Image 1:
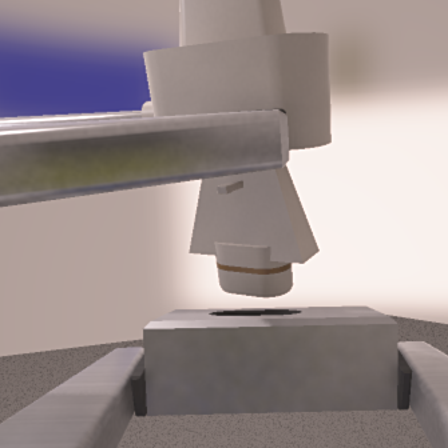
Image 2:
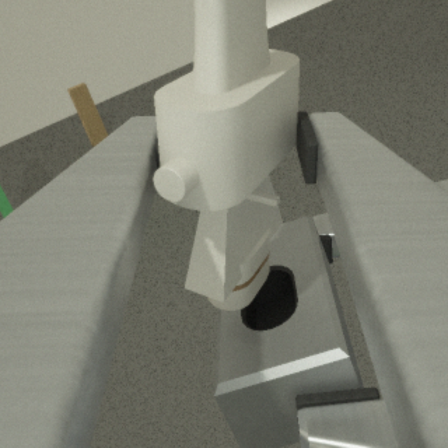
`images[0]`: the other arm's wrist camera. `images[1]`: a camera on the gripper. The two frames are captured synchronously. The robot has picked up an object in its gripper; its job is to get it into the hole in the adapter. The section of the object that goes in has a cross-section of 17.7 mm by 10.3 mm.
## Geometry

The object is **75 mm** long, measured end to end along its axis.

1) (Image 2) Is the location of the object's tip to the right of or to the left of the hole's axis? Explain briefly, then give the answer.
Tip at (238, 283), hole at (268, 295)
Gap along the axis ≈ 5.3 mm
Pushed straight in, it lands at (246, 301)
Its miss has a component of 22.2 px to the left
Scale that way ≈ 4.54 px/mm
Offset = 22.2 / 4.54 = 4.9 mm
So: left
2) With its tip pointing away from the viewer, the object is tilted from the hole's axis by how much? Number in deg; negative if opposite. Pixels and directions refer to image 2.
8
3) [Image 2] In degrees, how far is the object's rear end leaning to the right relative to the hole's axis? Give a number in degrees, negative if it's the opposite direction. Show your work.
Tip at (238, 283)
50 mm back along its center line: (233, 65)
If it were straight, that would be at (148, 76)
The difference has a component of 81.6 px to the right
At about 5.42 px/mm, that's 81.6 / 5.42 = 15.1 mm
Its rear end leans asin(15.1 / 50) = 18° that way, so its tip points to the left
So: 18
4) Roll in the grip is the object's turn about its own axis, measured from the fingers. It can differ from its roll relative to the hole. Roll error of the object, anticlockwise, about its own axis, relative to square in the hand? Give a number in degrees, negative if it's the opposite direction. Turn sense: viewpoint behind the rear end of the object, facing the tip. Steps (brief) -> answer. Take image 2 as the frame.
Across its tip, its midline runs from (219, 276) to (259, 290)
Square in the fingers, that would run from (216, 284) to (261, 282)
So it's rolled about 28° clockwise
So: -28
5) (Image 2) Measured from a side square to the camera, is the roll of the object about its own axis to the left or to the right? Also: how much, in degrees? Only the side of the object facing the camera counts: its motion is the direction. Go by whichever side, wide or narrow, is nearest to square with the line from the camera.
left, 29°
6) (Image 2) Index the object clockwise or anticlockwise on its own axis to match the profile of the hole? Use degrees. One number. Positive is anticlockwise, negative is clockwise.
28
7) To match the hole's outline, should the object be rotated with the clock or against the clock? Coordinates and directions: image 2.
against
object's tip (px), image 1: (256, 287)
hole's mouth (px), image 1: (255, 312)
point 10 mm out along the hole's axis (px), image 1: (254, 266)
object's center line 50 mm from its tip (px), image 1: (231, 34)
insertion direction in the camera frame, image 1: [0.02, 0.99, 0.12]
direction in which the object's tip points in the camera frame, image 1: [0.07, 0.90, 0.43]
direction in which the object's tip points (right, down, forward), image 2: [0.01, 0.92, 0.39]
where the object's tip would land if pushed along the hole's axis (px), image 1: (256, 310)
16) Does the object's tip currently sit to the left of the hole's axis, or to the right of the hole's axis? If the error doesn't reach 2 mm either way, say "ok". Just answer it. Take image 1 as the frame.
ok
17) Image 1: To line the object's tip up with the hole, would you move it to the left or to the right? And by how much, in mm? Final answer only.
left, 0.3 mm
